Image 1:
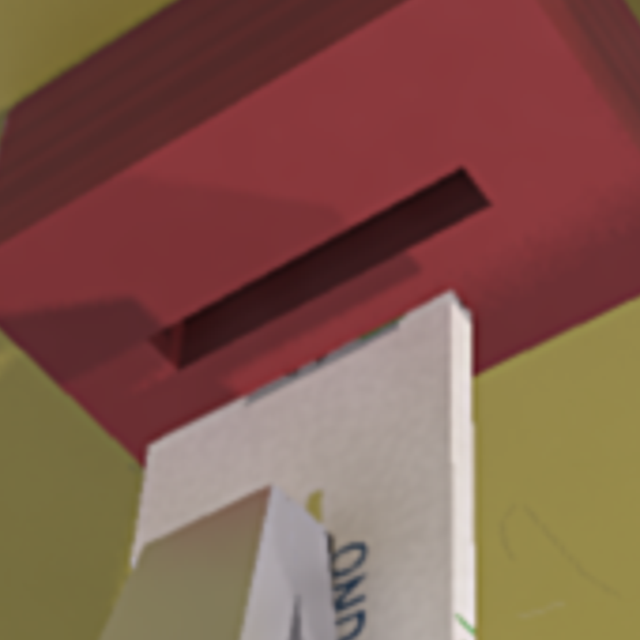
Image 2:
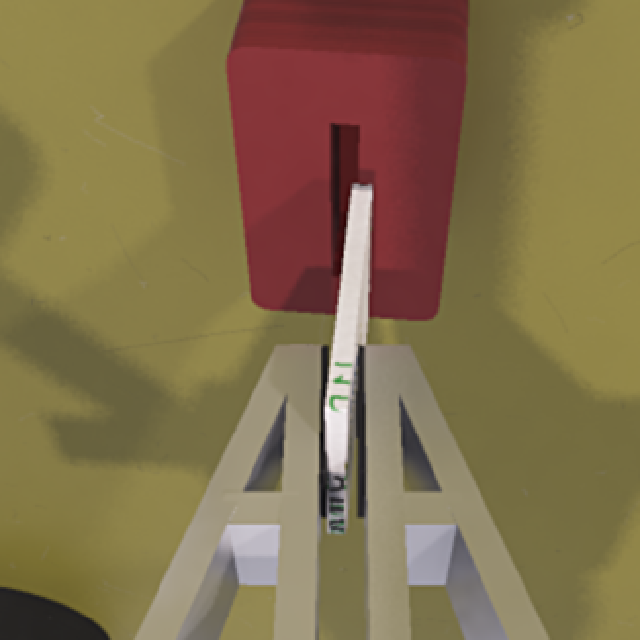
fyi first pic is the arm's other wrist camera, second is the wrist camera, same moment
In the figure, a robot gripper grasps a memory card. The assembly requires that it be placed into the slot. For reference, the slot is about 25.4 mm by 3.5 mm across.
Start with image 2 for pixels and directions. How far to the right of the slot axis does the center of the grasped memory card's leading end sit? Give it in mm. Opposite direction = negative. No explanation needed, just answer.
+3
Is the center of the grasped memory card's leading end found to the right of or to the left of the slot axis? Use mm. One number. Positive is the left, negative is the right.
-3
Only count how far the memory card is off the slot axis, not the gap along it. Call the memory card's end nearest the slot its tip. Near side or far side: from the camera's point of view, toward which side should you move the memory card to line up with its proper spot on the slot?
Near side
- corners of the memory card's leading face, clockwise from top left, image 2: (353, 182), (372, 183), (367, 322), (351, 321)
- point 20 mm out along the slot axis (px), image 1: (296, 489)
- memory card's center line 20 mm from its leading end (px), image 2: (346, 386)
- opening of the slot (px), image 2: (344, 207)
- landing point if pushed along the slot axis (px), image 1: (308, 315)
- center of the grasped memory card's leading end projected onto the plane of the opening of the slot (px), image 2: (365, 221)
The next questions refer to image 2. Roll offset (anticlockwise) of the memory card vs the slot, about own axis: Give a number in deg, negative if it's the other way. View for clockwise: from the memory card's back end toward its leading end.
0
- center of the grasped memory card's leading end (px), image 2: (361, 258)
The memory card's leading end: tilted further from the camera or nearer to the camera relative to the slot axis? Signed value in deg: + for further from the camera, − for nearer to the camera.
0
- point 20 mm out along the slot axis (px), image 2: (328, 327)
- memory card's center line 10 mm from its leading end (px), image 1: (295, 489)
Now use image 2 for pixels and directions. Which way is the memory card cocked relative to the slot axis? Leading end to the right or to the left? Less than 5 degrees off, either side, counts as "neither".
neither
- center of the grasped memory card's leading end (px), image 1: (303, 380)
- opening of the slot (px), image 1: (312, 274)
